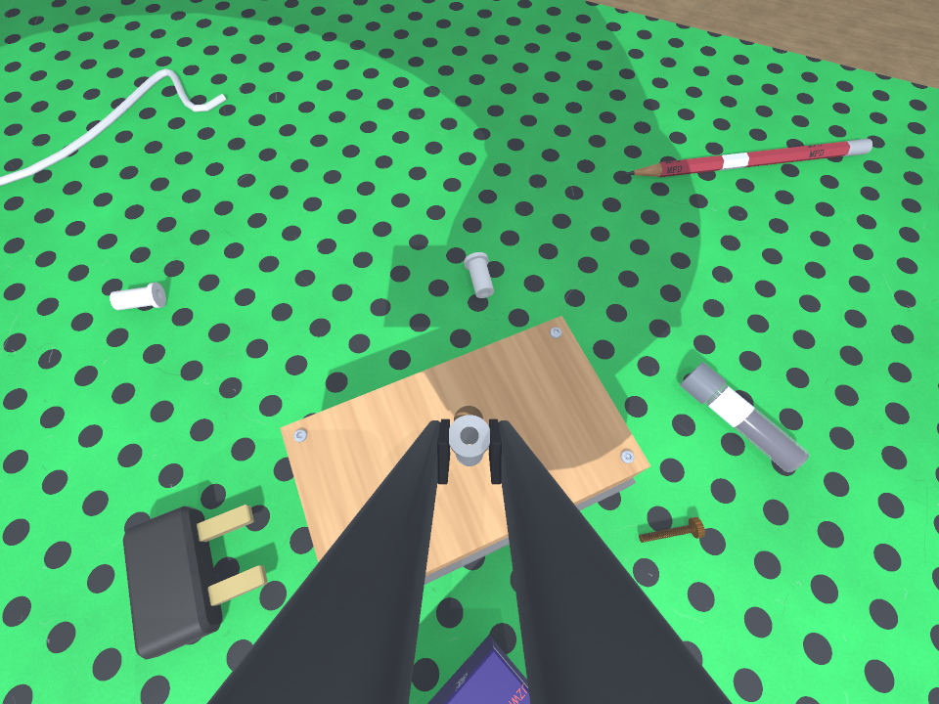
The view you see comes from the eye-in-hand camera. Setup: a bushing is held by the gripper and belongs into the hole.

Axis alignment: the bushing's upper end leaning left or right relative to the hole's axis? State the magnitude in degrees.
0°

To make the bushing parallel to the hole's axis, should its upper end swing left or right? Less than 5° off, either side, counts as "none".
none

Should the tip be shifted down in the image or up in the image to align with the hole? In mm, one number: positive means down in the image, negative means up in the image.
-14

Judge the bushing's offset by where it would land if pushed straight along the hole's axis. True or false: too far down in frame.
True
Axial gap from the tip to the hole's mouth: 12 mm
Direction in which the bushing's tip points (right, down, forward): [0.00, 0.42, 0.91]
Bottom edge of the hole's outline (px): [468, 434]
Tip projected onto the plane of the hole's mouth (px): [469, 461]
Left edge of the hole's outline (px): [453, 419]
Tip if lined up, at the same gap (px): [468, 407]
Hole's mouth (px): [468, 419]
